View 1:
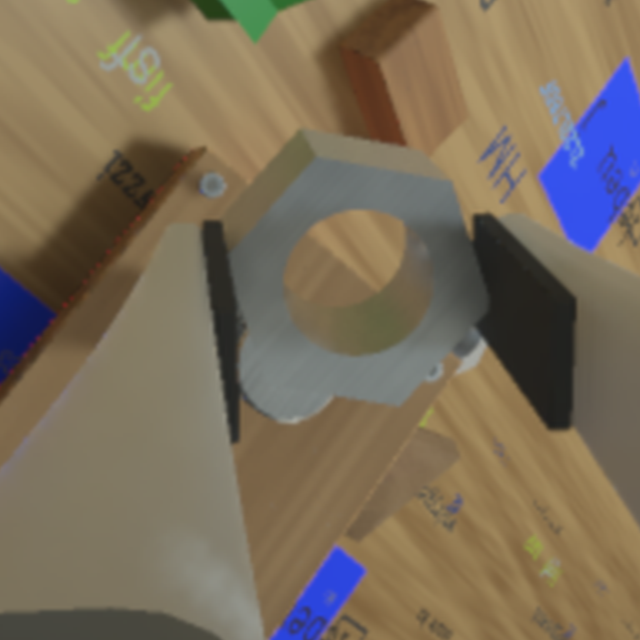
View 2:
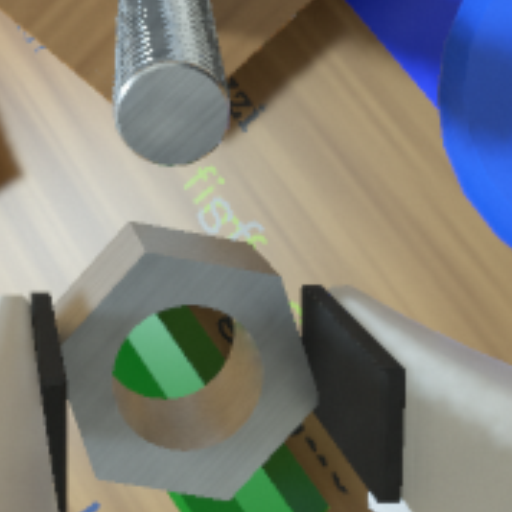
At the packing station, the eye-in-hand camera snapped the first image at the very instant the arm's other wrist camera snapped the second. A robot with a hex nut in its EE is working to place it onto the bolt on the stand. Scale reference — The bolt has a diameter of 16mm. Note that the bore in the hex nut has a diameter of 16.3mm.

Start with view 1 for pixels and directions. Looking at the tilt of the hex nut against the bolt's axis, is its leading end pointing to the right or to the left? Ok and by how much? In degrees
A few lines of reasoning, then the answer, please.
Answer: Leading end at [337, 241]
10 mm back along its center line: [352, 271]
If it were straight, that would be at [363, 245]
The difference has a component of 9.9 px to the left
At about 8.71 px/mm, that's 9.9 / 8.71 = 1.1 mm
Its back end leans asin(1.1 / 10) = 6° that way, so its leading end points to the right
Answer: Right, 6°
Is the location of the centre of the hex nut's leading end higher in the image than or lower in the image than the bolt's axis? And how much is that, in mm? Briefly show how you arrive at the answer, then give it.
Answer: Leading end at [337, 241], bolt at [290, 364]
Gap along the axis ≈ 23.7 mm
Pushed straight on, it lands at [290, 234]
Its miss has a component of 129.9 px toward the top of the picture
Scale that way ≈ 7.35 px/mm
Offset = 129.9 / 7.35 = 17.7 mm
Answer: Higher, 17.7 mm
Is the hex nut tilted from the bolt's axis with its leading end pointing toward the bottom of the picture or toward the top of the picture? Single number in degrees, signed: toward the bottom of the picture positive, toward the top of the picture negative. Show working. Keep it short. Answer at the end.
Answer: Leading end at [337, 241]
10 mm back along its center line: [352, 271]
If it were straight, that would be at [363, 245]
The difference has a component of 26.6 px toward the bottom of the picture
At about 9.26 px/mm, that's 26.6 / 9.26 = 2.9 mm
Its back end leans asin(2.9 / 10) = 17° that way, so its leading end points toward the top of the picture
Answer: -17
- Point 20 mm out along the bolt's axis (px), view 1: [330, 390]
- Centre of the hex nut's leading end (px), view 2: [166, 334]
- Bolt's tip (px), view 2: [172, 116]
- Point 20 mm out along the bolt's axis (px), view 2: [178, 189]
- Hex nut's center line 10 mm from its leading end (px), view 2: [181, 365]
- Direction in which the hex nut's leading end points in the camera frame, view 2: [-0.06, -0.13, 0.99]
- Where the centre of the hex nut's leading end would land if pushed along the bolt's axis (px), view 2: [161, 230]
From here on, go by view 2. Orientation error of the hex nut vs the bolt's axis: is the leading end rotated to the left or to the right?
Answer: Left
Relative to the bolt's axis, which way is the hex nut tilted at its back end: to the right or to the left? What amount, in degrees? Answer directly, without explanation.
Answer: Right, 9°
